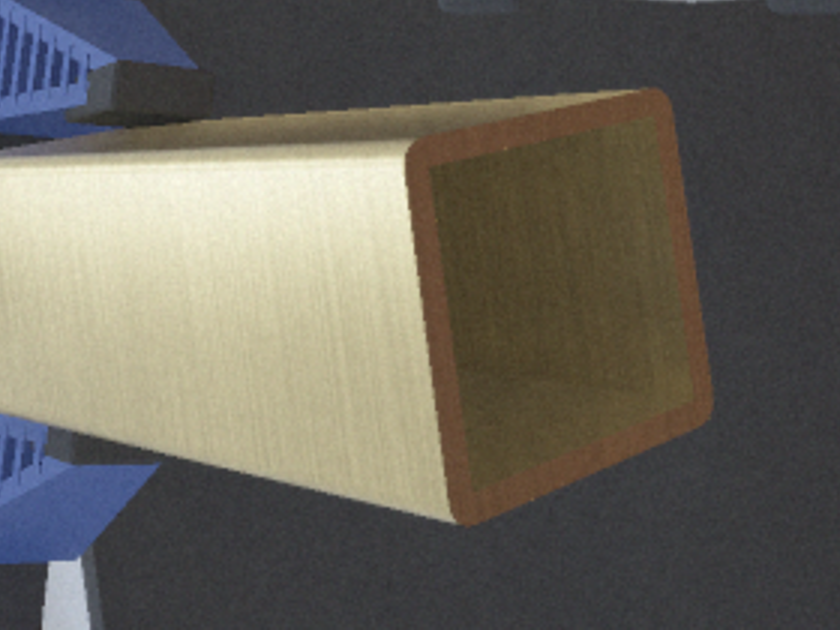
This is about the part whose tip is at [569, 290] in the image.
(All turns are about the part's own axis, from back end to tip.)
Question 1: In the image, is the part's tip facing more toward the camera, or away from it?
Toward
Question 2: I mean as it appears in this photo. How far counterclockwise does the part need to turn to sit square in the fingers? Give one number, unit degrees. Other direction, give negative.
-15
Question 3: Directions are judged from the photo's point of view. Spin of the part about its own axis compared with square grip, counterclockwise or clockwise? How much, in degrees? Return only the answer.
15° counterclockwise
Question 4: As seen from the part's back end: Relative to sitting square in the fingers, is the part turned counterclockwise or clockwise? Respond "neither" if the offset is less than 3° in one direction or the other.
Clockwise
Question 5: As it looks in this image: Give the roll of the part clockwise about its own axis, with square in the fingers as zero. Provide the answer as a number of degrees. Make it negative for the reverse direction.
-15
